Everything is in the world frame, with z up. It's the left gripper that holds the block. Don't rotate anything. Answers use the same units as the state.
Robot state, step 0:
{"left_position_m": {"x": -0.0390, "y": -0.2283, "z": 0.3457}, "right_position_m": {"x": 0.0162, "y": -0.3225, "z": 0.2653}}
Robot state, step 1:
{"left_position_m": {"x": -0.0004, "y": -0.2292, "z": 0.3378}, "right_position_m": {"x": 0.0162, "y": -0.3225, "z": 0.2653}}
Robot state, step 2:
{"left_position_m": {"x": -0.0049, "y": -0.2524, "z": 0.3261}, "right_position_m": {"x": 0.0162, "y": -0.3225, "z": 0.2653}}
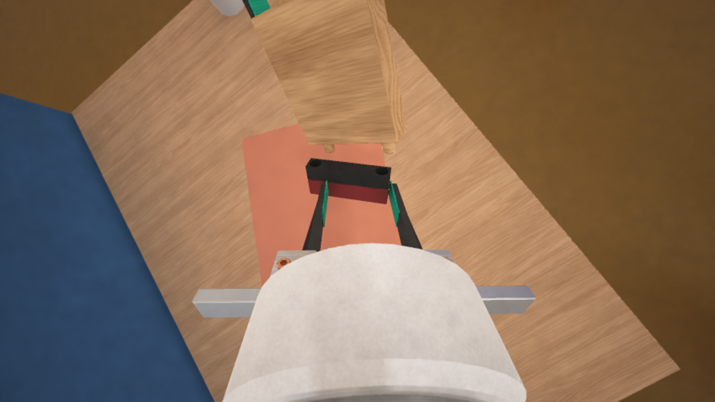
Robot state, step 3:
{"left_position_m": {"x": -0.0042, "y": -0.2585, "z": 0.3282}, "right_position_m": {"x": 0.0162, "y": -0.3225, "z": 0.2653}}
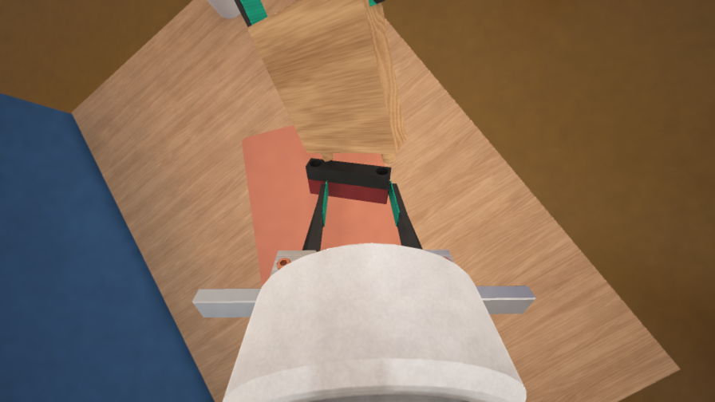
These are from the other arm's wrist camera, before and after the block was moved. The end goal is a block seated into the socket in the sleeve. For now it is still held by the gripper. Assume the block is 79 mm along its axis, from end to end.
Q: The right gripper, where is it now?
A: {"x": 0.0162, "y": -0.3225, "z": 0.2653}
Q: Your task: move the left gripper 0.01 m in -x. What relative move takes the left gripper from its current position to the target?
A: {"x": -0.0100, "y": 0.0000, "z": 0.0000}
